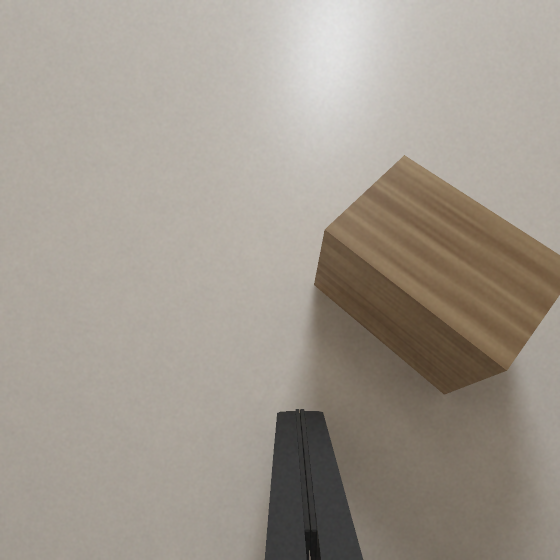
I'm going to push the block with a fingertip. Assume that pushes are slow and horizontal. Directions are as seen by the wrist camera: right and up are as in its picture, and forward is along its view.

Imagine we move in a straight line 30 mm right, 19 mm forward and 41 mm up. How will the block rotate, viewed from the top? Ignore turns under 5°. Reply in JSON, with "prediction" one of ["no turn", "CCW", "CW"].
{"prediction": "CW"}
